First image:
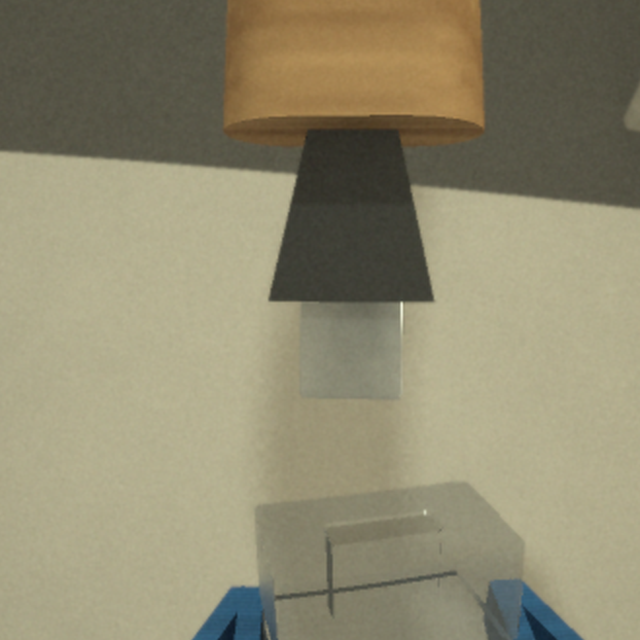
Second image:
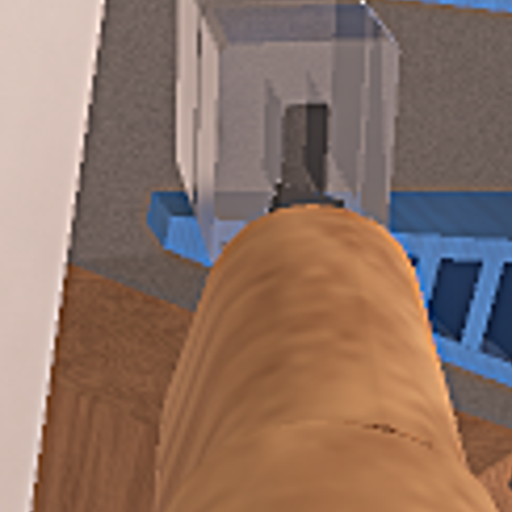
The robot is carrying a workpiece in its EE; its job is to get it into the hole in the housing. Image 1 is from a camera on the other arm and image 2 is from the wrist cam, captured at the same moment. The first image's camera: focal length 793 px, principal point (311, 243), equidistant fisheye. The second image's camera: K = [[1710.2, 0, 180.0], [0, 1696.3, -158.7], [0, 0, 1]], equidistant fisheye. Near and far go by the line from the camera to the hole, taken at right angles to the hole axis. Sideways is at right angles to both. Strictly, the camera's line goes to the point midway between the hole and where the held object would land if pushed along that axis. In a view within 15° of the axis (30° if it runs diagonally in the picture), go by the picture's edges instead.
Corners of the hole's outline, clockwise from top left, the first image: (324, 524), (429, 511), (442, 528), (333, 544)
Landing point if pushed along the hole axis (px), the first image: (353, 509)
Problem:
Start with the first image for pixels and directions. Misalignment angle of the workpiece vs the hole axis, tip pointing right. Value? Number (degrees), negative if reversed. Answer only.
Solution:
-2
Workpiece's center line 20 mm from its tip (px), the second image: (286, 347)
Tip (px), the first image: (351, 396)
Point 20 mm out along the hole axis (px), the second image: (361, 268)
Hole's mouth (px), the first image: (383, 527)
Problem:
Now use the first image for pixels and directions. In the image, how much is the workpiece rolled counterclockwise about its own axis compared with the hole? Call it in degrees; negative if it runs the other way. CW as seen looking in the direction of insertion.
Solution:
-16
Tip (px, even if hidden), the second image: (277, 235)
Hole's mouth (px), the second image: (304, 158)
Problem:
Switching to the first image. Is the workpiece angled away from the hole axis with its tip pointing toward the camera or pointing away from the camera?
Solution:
Toward
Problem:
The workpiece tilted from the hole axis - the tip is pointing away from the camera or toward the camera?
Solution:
Toward
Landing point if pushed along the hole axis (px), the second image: (252, 178)
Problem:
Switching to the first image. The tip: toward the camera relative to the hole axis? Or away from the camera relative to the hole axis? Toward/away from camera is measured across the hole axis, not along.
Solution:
Away
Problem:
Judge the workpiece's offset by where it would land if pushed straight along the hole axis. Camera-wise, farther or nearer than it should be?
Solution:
Farther
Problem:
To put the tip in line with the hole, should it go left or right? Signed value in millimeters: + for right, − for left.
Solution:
2.5
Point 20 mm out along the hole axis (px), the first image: (380, 297)
